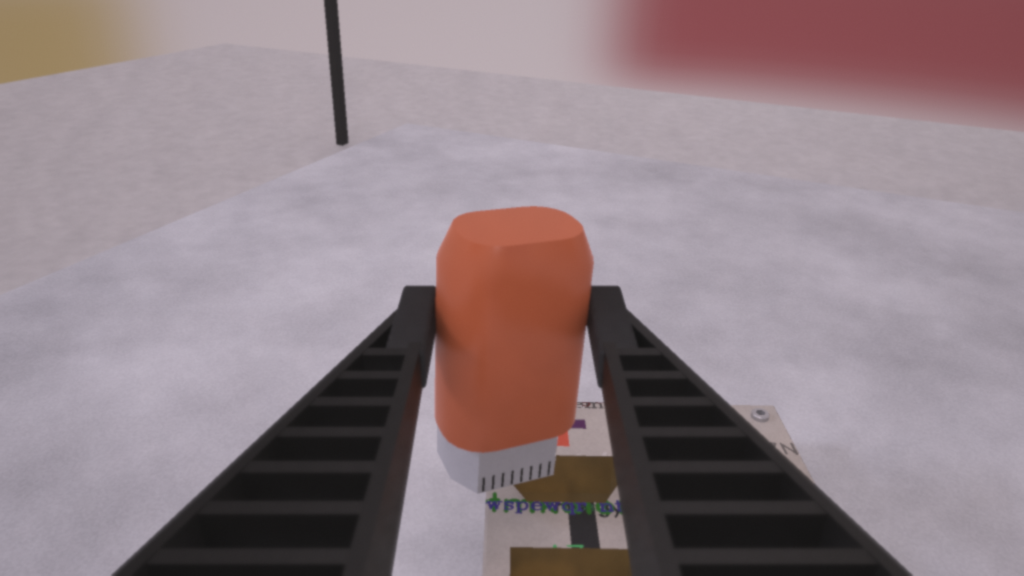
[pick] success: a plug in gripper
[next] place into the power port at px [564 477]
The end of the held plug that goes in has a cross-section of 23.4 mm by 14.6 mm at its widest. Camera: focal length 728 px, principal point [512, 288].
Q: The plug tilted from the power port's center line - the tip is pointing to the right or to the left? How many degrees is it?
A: Left, 2°

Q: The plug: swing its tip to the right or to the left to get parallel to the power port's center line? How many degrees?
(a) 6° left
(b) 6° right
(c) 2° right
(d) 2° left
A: c

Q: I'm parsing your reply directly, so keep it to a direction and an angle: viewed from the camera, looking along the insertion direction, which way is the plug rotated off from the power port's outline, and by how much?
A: counterclockwise 23°

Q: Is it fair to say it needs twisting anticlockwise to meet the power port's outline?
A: No

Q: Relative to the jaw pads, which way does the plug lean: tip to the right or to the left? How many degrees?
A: Left, 3°

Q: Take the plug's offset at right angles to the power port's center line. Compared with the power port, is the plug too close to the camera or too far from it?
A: Too close

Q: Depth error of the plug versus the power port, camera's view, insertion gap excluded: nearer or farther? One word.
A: nearer

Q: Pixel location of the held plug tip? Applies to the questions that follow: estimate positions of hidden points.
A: [502, 461]

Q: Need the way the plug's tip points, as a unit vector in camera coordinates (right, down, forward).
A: [-0.06, 0.89, 0.45]

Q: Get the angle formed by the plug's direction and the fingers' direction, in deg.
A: 90°

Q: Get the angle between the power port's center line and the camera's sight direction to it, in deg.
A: 49°

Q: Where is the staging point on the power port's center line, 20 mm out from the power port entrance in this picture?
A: [569, 404]

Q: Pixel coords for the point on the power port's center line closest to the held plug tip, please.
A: [566, 438]

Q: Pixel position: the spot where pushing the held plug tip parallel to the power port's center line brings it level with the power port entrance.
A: [501, 502]
